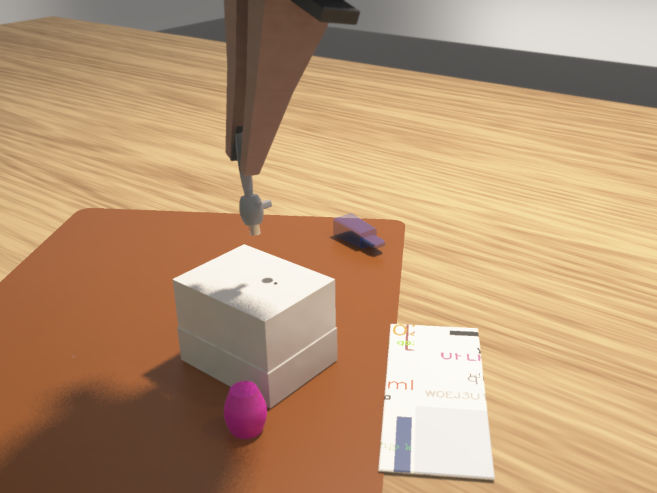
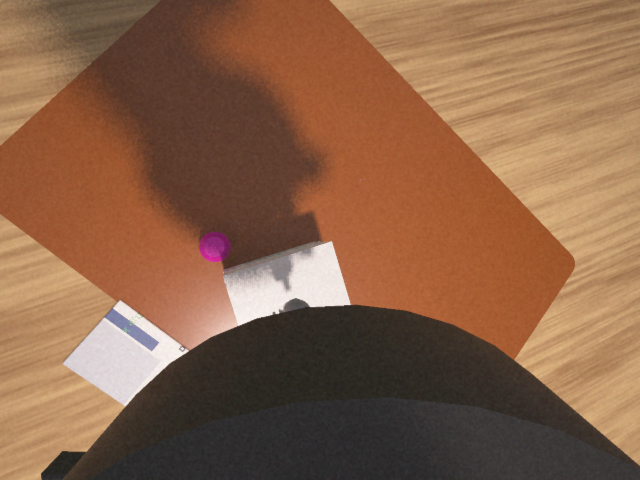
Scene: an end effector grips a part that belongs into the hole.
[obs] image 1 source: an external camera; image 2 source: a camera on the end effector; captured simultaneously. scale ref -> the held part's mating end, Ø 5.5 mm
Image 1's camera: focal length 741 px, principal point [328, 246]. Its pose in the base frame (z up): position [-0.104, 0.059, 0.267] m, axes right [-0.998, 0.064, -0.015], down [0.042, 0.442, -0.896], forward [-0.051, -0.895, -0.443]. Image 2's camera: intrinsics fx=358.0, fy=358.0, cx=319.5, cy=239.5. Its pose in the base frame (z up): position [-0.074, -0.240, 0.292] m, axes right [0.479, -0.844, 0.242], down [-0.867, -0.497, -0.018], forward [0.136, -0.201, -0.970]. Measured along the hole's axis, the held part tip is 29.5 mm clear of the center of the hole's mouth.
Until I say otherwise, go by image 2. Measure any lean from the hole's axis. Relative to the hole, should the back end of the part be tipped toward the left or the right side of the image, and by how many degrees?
Toward the left side, 13 degrees
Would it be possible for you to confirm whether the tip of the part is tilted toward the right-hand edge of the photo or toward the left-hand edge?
It is tilted toward the left-hand edge.
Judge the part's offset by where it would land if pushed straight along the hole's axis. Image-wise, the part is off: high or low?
High
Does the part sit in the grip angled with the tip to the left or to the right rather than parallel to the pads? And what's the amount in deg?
Left, 26°
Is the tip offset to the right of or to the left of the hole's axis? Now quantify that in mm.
Left, 2.4 mm
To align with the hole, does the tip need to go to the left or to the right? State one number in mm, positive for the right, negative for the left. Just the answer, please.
2.4
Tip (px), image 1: [255, 234]
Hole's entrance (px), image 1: [267, 280]
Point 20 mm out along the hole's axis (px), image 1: [265, 246]
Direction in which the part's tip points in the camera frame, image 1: [0.13, 0.96, 0.25]
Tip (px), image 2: [287, 307]
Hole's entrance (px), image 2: [283, 309]
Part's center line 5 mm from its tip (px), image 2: [291, 308]
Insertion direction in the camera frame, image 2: [-0.24, 0.02, 0.97]
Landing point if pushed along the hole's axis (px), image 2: [279, 299]
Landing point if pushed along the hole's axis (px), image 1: [258, 285]
